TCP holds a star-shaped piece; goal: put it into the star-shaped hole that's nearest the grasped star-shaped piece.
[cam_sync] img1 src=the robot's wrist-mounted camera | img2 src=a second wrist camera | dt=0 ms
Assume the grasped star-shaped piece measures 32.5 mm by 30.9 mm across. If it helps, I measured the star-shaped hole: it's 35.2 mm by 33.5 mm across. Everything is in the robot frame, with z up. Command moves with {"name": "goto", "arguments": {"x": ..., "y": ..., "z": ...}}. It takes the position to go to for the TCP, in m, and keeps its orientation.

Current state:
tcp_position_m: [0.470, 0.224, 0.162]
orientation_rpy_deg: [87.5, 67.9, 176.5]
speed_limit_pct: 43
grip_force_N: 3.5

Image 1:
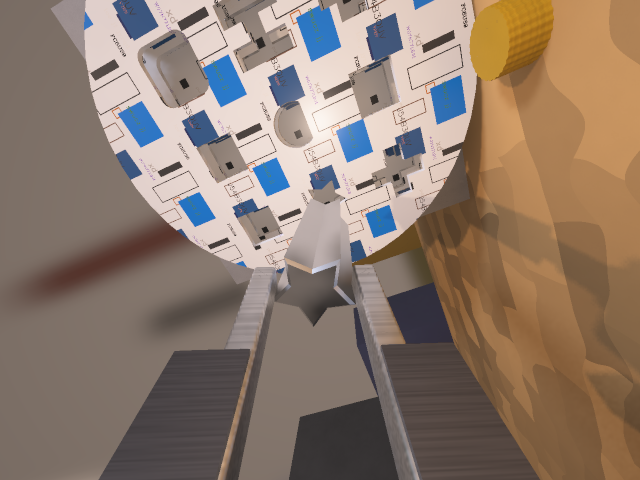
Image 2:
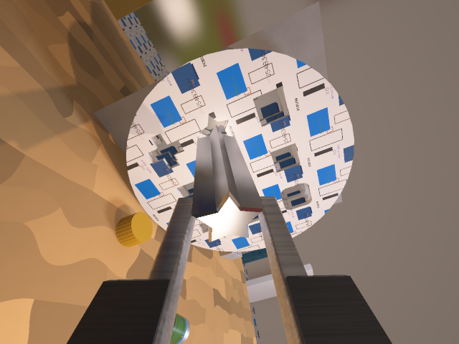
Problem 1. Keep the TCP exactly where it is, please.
{"name": "goto", "arguments": {"x": 0.470, "y": 0.224, "z": 0.162}}
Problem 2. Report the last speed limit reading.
43%
